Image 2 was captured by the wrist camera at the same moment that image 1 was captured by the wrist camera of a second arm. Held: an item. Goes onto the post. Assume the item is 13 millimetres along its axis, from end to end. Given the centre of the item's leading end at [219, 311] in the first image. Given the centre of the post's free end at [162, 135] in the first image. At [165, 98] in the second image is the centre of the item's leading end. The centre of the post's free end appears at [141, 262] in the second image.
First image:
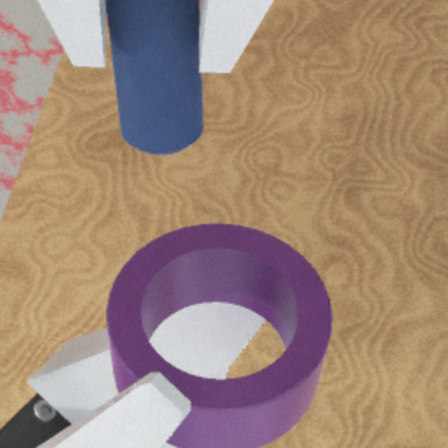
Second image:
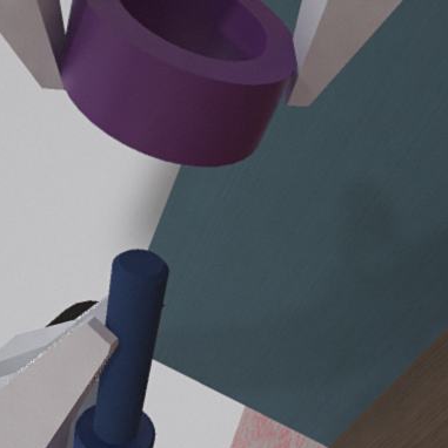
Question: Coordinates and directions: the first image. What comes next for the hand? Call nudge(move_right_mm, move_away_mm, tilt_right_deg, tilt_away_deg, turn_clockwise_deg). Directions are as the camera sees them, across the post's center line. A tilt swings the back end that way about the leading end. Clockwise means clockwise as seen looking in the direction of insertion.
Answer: nudge(-5.9, 3.5, 2, -11, 0)

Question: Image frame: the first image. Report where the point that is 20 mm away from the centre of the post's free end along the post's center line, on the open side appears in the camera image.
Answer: [173, 268]

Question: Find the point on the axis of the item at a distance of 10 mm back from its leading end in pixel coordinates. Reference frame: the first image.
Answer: [217, 350]

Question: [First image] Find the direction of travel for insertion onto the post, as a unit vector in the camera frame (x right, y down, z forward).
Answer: [-0.02, -0.62, -0.79]

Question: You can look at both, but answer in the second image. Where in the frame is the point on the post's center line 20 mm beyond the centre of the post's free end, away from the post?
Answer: [158, 150]

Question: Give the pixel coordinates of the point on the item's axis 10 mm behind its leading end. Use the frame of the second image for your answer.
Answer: [187, 33]

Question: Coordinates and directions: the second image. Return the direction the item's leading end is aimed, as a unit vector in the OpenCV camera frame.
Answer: [-0.35, 0.58, 0.74]

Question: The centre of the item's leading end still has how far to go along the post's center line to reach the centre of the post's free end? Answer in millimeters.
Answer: 25 mm

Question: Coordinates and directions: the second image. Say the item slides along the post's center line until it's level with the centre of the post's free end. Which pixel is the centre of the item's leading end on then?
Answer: [144, 238]

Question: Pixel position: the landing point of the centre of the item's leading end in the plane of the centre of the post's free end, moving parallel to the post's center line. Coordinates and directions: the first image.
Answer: [215, 151]
